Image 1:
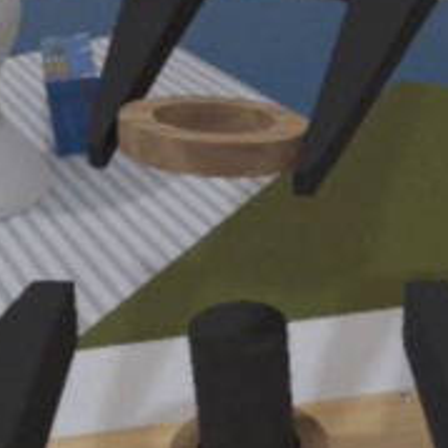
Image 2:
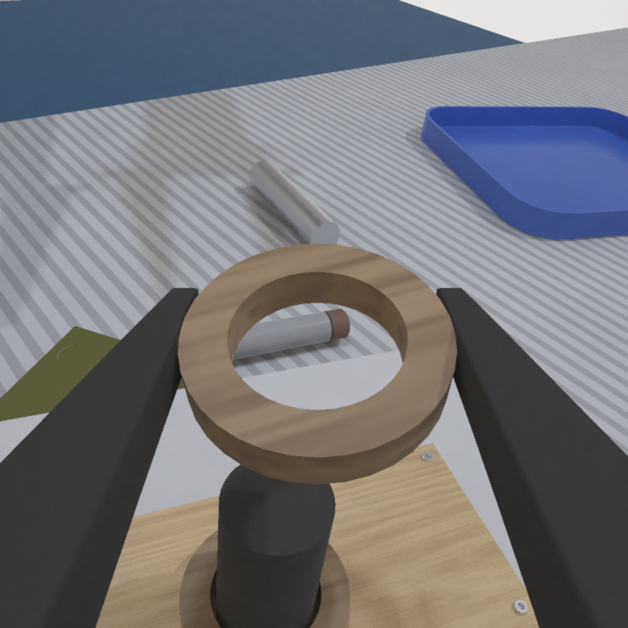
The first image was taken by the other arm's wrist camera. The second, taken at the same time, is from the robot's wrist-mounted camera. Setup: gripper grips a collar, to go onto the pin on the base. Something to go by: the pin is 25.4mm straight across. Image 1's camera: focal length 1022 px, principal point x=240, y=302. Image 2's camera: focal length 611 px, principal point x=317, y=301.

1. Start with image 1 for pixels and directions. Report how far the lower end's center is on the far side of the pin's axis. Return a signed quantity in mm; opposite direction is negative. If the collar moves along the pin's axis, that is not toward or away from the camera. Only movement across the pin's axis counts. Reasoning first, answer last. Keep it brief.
Image 1: lower end at x=212, y=150, pin at x=237, y=326
Image 2: lower end at x=317, y=364, pin at x=277, y=500
Let g be the gap along the axis, d the offset away from image 1's camera, and s the offset to the right in image 1
s ≈ -2.0 mm
In image 1 it looks 41.3 mm out along the axis: 0.85 g + 0.53 d = 41.3
In image 2 it looks 22.1 mm out along the axis: 0.57 g - 0.78 d - 0.28 s = 22.1
Solving: g = 45.2 mm, d = 5.4 mm
Answer: 5.4
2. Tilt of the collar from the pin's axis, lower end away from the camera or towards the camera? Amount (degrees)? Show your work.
Lower end at x=212, y=150
10 mm back along its center line: x=215, y=107
If it were straight, that would be at x=208, y=109
The difference has a component of 1.7 px away from the camera
At about 1.54 px/mm, that's 1.7 / 1.54 = 1.1 mm
Its upper end leans asin(1.1 / 10) = 6° that way, so its lower end points towards the camera
Answer: towards, 6 deg
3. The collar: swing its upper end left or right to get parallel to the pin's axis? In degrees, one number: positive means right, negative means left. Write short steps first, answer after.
Lower end at x=212, y=150
10 mm back along its center line: x=215, y=107
If it were straight, that would be at x=208, y=109
The difference has a component of 6.6 px right
At about 4.4 px/mm, that's 6.6 / 4.4 = 1.5 mm
Its upper end leans asin(1.5 / 10) = 9° that way, so its lower end points left
Answer: -9
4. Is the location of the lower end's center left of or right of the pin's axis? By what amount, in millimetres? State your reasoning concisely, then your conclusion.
Lower end at x=212, y=150, pin at x=237, y=326
Gap along the axis ≈ 45.5 mm
Pushed straight on, it lands at x=228, y=316
Its miss has a component of 7.9 px left
Scale that way ≈ 3.96 px/mm
Offset = 7.9 / 3.96 = 2.0 mm
Answer: left, 2.0 mm
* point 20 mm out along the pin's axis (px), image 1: x=231, y=256
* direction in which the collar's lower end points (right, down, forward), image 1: [-0.07, 0.91, 0.41]
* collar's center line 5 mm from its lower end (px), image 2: x=317, y=345
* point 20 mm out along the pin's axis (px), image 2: x=285, y=440
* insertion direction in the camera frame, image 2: [-0.11, 0.79, 0.60]
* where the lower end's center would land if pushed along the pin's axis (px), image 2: x=292, y=520
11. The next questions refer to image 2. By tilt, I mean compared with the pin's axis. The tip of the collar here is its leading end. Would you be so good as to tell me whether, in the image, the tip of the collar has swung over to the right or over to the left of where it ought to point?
It has swung 6° over to the right.
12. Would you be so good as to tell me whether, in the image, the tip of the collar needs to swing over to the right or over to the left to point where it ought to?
It needs to swing 6° over to the left.
